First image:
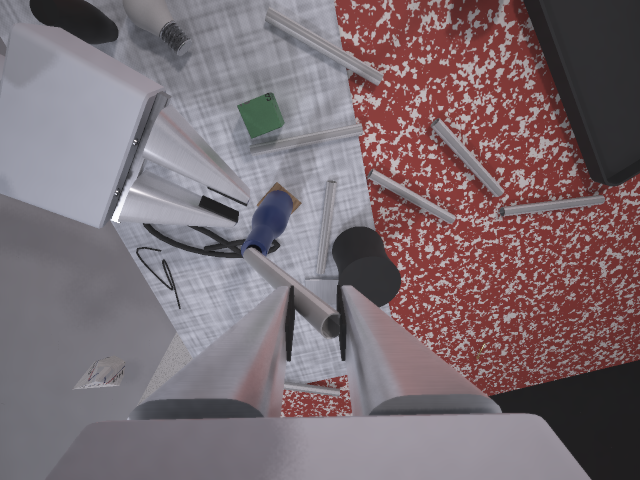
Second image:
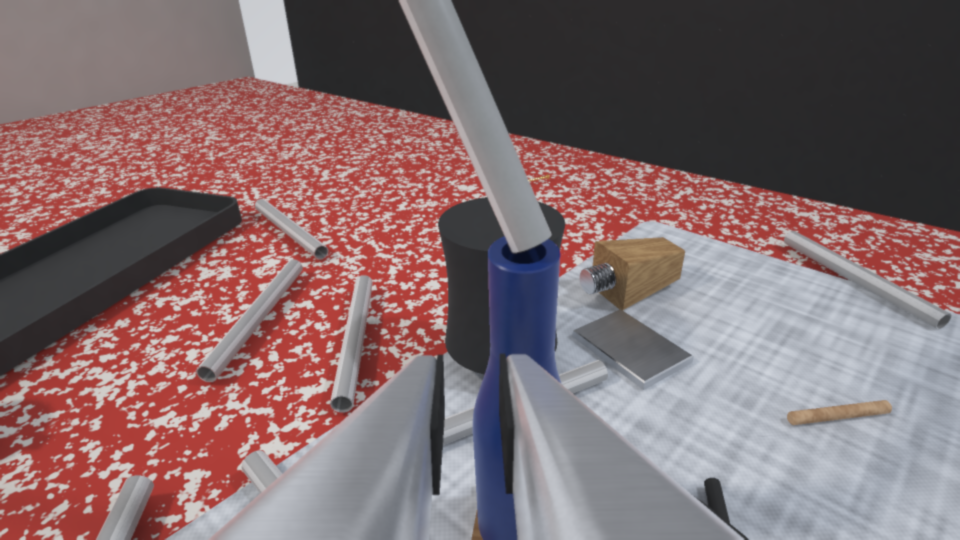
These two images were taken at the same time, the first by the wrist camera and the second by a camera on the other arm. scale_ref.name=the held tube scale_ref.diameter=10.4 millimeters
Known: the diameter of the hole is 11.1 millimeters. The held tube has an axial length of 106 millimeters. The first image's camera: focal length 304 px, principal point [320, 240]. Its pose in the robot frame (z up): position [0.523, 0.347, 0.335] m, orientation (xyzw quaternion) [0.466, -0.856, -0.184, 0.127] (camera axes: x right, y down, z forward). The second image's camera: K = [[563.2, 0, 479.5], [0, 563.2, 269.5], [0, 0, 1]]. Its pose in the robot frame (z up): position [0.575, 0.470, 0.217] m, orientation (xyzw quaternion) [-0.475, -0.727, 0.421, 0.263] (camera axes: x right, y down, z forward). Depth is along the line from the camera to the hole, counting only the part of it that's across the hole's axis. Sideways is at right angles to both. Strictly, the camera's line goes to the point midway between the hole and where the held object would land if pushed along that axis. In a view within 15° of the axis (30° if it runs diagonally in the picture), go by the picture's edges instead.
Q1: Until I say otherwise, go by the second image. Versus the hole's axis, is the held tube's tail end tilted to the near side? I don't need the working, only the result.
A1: No
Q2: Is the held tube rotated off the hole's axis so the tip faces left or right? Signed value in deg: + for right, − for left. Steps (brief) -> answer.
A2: Tip at [531, 242]
50 mm back along its center line: [442, 40]
If it were straight, that would be at [537, 20]
The difference has a component of 100.1 px left
At about 4.85 px/mm, that's 100.1 / 4.85 = 20.6 mm
Its tail end leans asin(20.6 / 50) = 24° that way, so its tip points right
So: 24
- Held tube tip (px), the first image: [250, 255]
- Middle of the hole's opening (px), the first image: [253, 251]
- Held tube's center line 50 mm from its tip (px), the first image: [277, 278]
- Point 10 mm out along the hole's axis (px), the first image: [250, 258]
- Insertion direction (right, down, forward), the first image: [0.02, -0.38, 0.92]
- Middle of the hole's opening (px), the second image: [523, 251]
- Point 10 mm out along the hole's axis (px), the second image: [524, 215]
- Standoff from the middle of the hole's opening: 2.8 mm
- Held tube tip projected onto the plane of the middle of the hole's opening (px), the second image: [531, 252]
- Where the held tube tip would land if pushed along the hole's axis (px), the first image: [251, 253]
